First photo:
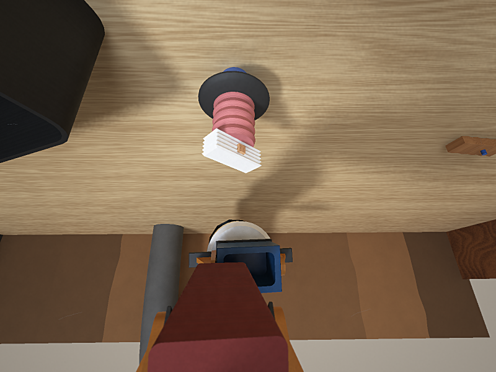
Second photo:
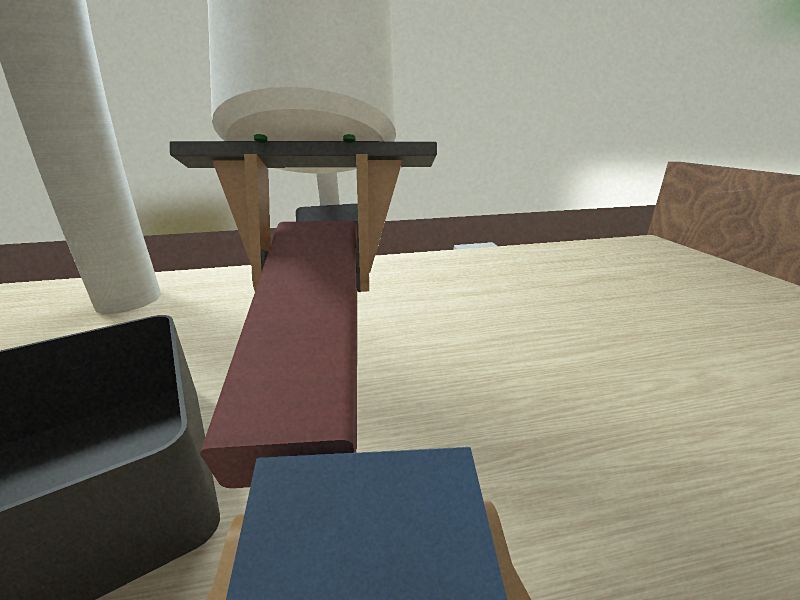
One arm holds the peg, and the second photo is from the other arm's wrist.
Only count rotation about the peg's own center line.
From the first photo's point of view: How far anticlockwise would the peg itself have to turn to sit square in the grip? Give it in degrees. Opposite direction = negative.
0
